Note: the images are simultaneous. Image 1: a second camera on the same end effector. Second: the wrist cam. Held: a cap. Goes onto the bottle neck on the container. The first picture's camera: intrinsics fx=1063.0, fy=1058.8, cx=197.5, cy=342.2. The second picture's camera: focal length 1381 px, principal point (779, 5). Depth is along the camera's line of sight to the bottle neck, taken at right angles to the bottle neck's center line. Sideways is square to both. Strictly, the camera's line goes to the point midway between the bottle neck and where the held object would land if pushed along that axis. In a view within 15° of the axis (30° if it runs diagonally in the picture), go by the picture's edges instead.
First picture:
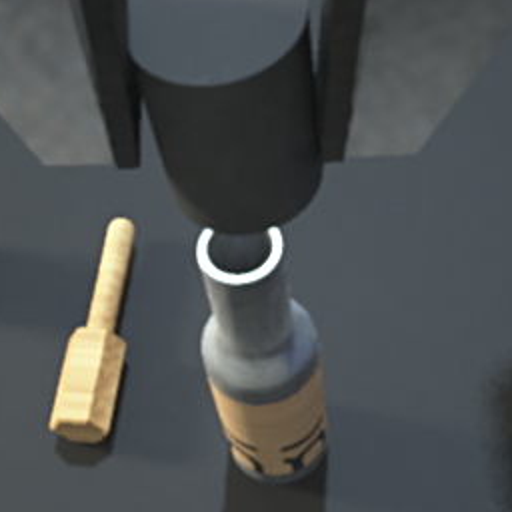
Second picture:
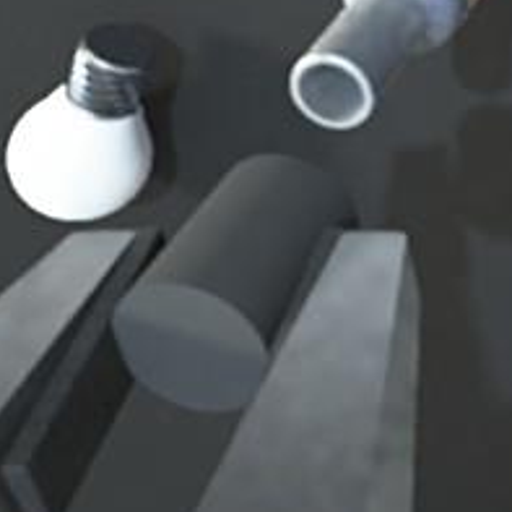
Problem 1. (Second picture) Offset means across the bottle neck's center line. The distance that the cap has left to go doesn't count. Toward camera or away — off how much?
1.3 mm away from the camera.
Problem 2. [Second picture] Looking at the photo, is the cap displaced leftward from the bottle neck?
No
